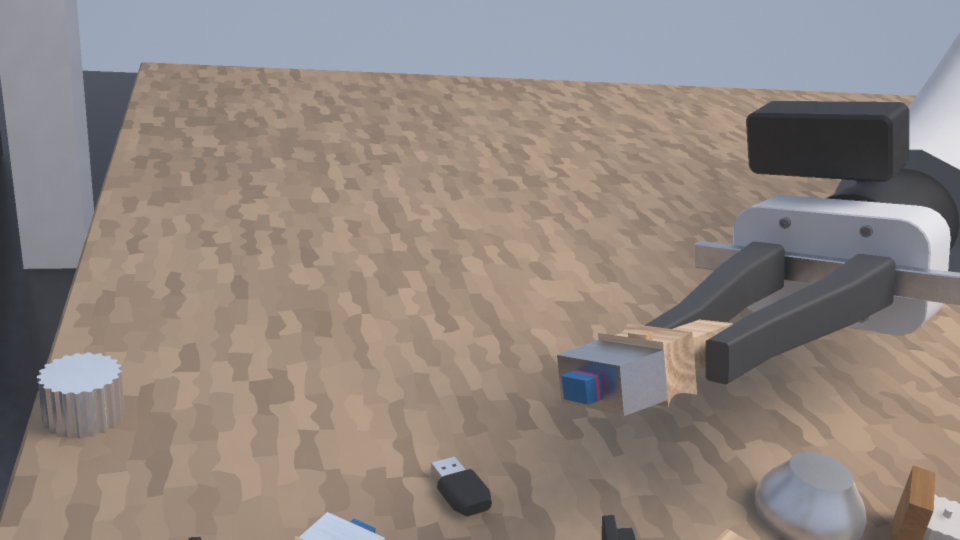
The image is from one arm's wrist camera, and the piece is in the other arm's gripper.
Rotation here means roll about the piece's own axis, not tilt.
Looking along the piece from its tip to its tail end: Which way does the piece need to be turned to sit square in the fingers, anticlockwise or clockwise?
clockwise
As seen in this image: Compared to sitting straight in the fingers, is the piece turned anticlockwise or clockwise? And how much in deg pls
6° anticlockwise
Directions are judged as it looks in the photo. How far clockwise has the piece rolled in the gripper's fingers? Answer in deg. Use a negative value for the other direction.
-6
